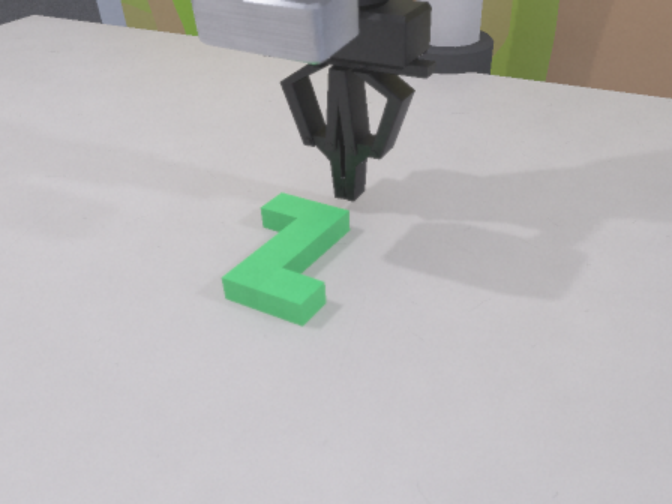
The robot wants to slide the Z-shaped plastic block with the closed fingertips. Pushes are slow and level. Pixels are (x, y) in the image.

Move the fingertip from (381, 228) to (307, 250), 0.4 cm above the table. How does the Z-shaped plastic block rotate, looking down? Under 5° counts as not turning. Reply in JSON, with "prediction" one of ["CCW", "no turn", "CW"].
{"prediction": "CCW"}
